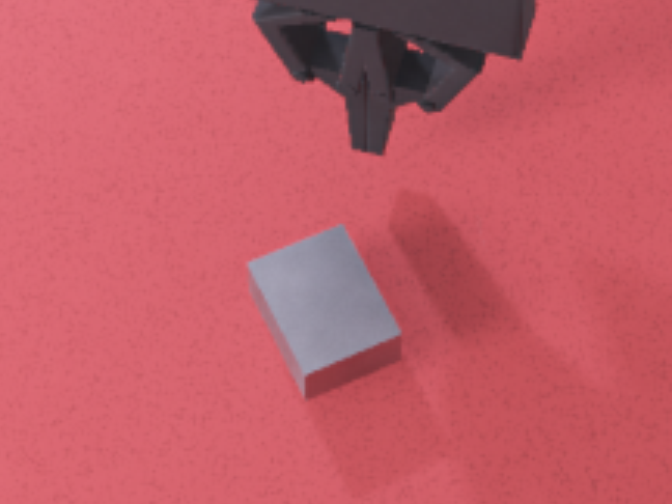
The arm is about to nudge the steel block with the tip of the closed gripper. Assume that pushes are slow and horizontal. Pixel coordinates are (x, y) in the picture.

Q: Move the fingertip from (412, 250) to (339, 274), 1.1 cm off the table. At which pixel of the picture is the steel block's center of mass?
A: (324, 311)

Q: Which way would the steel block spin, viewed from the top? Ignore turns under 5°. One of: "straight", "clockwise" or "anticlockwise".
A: anticlockwise
